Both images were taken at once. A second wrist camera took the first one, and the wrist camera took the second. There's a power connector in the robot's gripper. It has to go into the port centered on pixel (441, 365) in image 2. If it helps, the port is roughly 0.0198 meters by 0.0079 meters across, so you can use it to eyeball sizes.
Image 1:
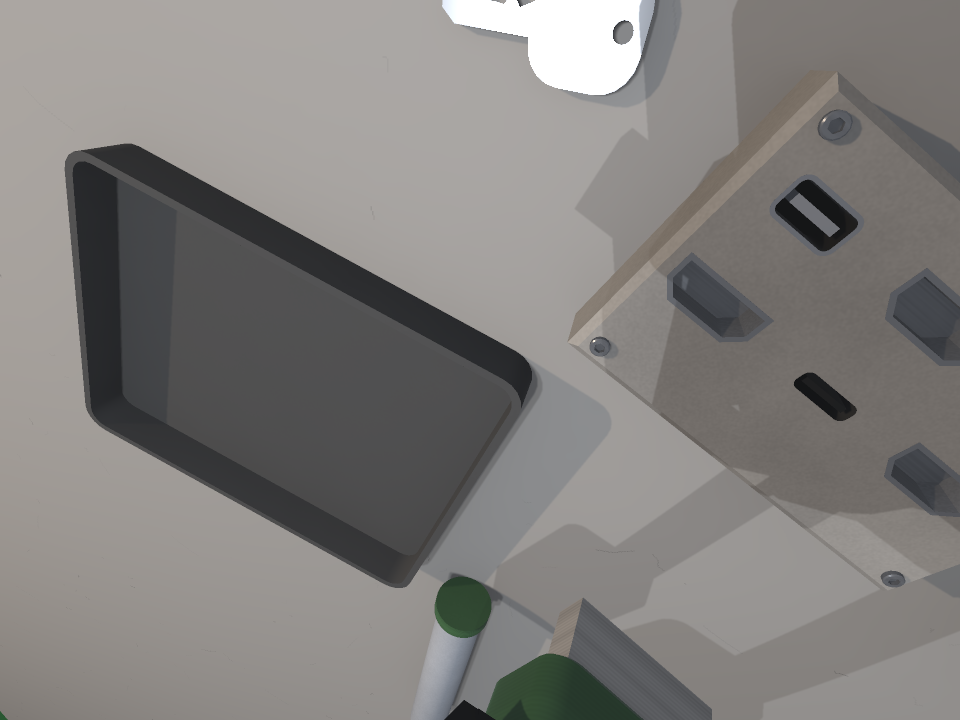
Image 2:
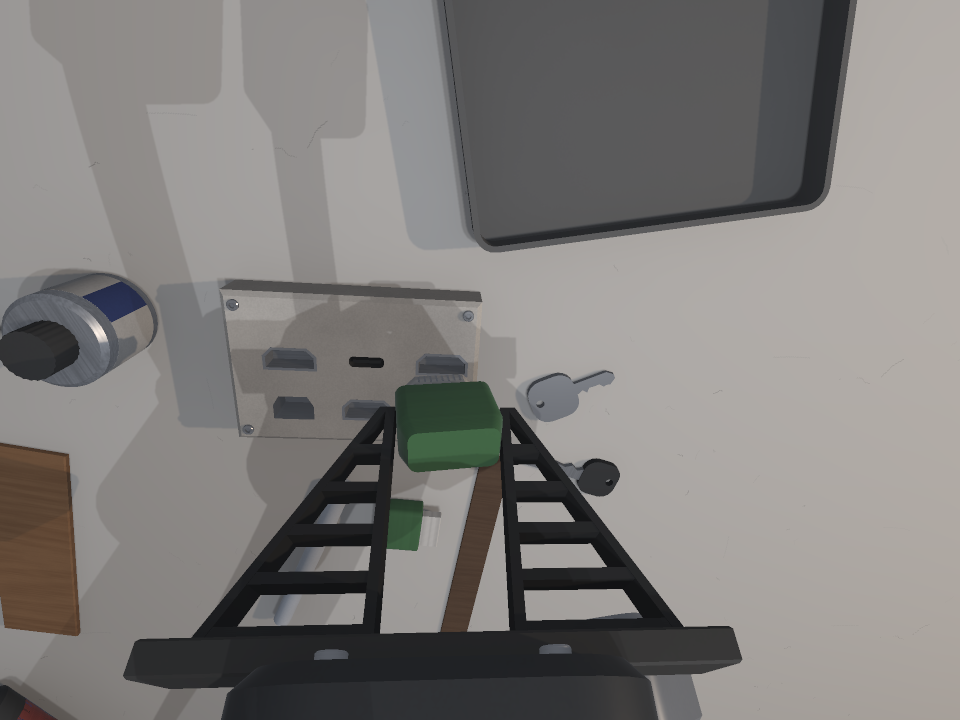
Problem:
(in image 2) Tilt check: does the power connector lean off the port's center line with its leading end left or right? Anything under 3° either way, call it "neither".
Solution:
left
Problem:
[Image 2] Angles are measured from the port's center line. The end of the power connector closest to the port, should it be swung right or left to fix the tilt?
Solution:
It should be swung right.
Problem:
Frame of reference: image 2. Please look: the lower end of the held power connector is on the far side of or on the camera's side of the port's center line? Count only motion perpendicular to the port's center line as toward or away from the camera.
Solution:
camera's side
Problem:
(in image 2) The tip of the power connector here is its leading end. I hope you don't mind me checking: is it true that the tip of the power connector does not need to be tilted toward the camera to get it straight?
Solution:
Yes
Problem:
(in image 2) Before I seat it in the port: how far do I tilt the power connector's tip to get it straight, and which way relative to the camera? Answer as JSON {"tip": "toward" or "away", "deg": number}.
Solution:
{"tip": "away", "deg": 2}
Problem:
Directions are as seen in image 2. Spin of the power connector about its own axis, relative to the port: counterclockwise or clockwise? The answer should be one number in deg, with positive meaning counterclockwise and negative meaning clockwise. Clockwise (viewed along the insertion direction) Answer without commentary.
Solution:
+2
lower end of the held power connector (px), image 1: (625, 661)
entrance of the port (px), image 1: (712, 304)
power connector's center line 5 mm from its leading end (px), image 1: (620, 701)
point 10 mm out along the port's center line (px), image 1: (718, 325)
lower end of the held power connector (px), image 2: (438, 386)
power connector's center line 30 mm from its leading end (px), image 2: (453, 446)
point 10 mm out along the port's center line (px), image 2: (441, 375)
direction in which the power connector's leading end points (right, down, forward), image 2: [-0.19, -0.42, 0.89]
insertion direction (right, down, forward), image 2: [-0.05, -0.38, 0.92]
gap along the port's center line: 67 mm
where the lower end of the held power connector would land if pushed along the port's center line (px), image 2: (442, 315)
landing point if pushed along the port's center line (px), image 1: (636, 372)
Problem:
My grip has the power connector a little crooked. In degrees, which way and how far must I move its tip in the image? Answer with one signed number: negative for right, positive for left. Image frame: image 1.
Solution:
4°
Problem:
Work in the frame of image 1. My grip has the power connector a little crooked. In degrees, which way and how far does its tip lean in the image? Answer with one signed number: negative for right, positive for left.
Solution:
-4°
